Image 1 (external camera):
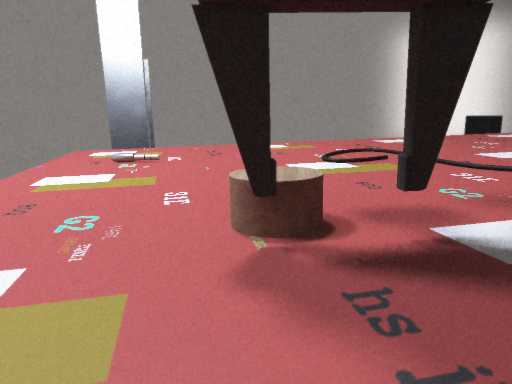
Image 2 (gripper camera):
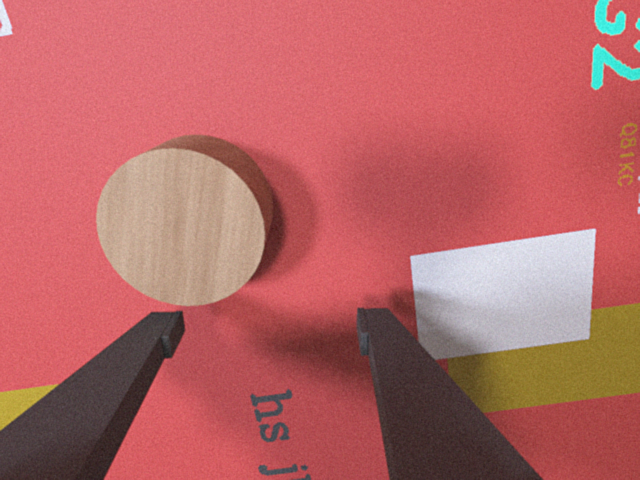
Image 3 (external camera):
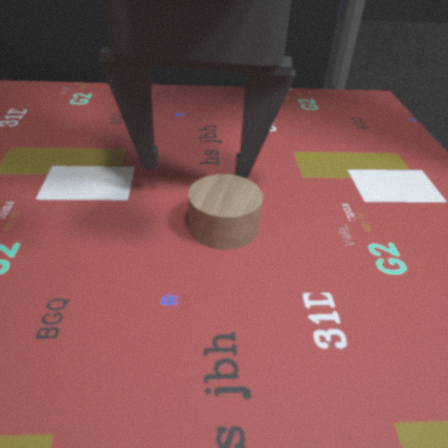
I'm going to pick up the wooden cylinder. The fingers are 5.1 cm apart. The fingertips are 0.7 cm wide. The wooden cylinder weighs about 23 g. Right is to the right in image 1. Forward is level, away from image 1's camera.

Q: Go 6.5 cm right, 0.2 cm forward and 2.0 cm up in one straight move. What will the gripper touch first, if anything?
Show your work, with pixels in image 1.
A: Path of the gripper's tip: (338, 192) to (500, 139)
Height above the table: 2.1 cm to 4.0 cm
Nothing is in the way.
Answer: Nothing
